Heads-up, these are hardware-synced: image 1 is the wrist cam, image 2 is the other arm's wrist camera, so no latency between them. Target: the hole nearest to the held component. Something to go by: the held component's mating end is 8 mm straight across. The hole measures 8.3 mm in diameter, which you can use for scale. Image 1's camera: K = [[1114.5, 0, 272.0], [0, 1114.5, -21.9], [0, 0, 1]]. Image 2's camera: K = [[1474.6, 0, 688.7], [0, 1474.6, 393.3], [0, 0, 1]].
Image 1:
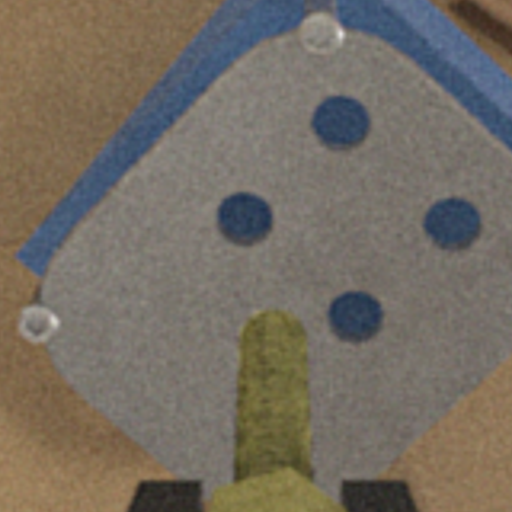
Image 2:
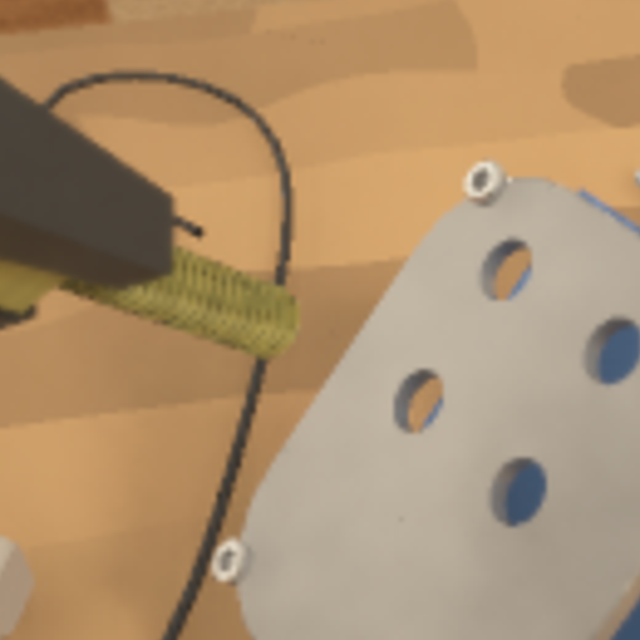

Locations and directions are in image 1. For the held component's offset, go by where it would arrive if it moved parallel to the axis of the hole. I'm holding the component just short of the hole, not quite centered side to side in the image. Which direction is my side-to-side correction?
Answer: Leftward.
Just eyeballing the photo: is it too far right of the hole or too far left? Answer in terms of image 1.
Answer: It's too far right.
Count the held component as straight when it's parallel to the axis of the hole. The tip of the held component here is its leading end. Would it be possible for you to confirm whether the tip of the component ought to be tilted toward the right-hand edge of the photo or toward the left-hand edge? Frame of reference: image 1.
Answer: It ought to be tilted toward the right-hand edge.
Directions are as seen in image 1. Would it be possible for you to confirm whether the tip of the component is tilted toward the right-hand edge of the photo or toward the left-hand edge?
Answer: It is tilted toward the left-hand edge.
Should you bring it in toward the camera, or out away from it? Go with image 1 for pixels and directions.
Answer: In toward the camera
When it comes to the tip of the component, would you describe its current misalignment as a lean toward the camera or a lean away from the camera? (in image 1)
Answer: Toward
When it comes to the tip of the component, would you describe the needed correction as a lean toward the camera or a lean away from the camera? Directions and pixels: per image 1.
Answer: Away
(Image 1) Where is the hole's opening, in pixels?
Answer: x=244, y=219
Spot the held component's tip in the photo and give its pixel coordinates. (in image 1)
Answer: x=273, y=336
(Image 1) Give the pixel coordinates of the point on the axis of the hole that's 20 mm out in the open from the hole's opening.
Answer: x=233, y=286
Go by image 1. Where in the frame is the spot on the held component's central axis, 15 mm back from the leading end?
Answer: x=273, y=422
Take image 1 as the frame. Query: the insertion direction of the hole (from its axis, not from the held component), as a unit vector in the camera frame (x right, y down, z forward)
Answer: [0.04, -0.21, 0.98]
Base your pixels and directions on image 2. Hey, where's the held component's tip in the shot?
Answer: x=274, y=324
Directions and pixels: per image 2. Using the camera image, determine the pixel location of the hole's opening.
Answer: x=418, y=401
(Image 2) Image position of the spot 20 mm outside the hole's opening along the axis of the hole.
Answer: x=302, y=349
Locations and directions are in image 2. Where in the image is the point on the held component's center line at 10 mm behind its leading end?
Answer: x=204, y=298
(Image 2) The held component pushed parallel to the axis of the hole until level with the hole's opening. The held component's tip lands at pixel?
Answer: x=450, y=403
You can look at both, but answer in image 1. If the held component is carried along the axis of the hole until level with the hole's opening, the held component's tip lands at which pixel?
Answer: x=281, y=229
